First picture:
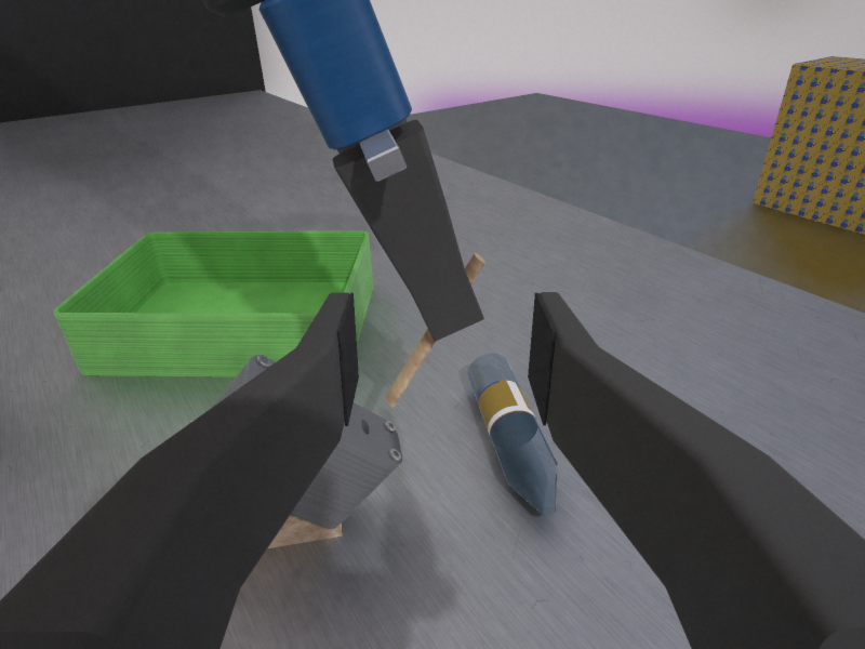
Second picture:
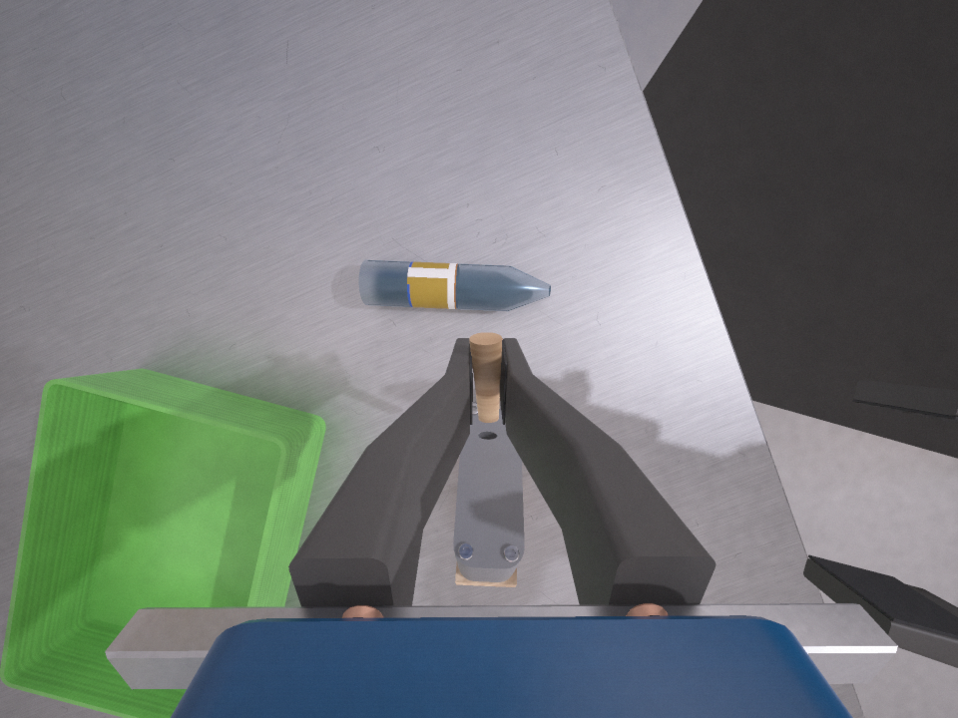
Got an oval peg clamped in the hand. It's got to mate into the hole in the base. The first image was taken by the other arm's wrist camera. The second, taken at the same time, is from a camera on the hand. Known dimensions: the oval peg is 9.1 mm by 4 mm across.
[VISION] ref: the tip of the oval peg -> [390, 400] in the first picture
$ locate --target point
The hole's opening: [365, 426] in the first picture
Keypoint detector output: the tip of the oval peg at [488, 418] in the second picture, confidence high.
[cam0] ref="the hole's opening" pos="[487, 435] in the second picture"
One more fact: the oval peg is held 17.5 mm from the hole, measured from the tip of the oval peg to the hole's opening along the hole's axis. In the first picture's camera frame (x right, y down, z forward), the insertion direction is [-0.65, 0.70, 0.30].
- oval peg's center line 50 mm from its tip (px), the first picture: [450, 305]
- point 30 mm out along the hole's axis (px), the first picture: [409, 380]
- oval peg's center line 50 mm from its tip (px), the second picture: [487, 372]
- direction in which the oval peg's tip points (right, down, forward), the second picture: [0.04, 0.45, 0.89]
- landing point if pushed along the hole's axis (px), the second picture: [487, 435]
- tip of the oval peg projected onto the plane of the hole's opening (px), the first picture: [365, 426]
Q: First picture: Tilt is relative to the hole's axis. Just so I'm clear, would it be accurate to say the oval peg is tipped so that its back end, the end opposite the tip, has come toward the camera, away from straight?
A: Yes
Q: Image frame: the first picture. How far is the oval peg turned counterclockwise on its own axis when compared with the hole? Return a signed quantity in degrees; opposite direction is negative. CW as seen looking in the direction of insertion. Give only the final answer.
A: 3
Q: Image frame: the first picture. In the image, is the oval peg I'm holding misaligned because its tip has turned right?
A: Yes
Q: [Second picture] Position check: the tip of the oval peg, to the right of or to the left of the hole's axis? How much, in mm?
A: right, 0.1 mm
